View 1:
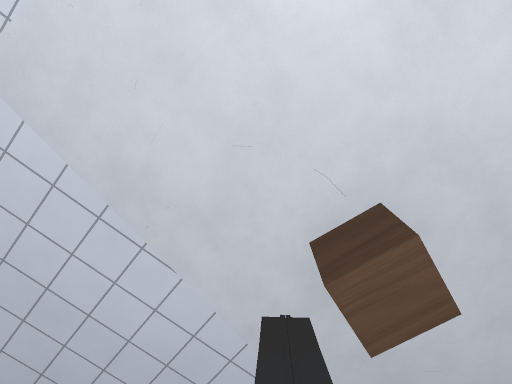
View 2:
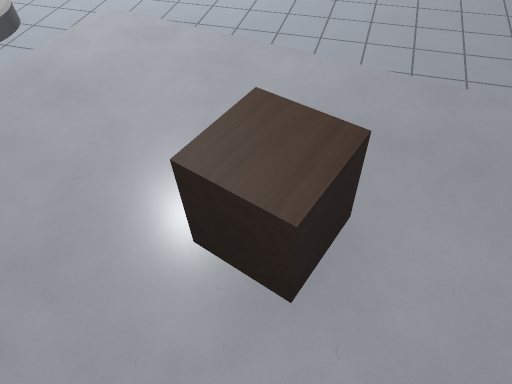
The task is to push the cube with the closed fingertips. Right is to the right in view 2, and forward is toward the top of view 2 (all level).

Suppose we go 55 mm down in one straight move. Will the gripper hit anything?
No.
